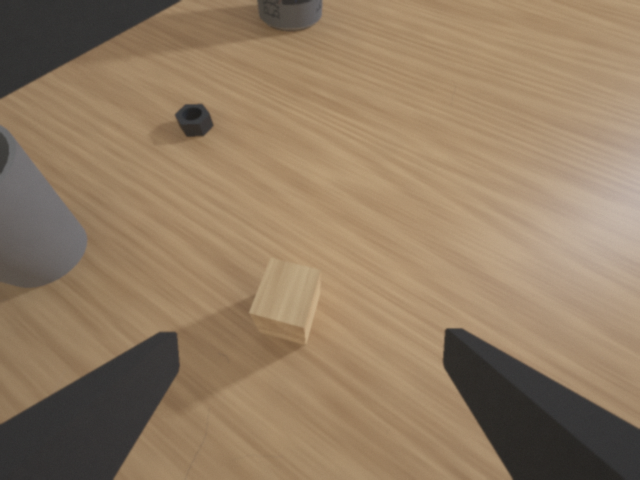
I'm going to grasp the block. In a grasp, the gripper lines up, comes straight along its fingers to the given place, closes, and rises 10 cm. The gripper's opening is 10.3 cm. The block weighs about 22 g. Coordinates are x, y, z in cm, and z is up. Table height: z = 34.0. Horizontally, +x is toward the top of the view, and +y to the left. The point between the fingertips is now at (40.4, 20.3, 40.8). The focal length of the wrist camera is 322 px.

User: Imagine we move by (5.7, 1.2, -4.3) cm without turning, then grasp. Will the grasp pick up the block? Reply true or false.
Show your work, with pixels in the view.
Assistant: Open fingertips: (206, 264) and (380, 263)
Their height above the table: 2.5 cm
Way in: clear.
The fingers overlap it by 2.5 cm from their tips.
Width at the pads: 3.3 cm
Once gripped, the pads press on it about 5° from head-on.
Weight: about 22 g
Center of mass: (288, 303)
The pads can hold that.
Answer: true

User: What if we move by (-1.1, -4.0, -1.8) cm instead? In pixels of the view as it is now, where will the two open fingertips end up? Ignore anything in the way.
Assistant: (285, 386) and (527, 382)

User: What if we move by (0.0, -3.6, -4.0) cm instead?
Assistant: (280, 366) and (486, 363)

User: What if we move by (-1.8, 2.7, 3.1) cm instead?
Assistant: (21, 393) and (398, 387)

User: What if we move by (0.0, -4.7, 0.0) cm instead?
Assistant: (299, 350) and (560, 346)

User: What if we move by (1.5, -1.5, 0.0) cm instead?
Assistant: (222, 312) and (471, 309)

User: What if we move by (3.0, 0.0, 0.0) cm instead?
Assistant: (193, 278) and (430, 276)

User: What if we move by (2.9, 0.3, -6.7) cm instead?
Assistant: (223, 323) and (391, 321)
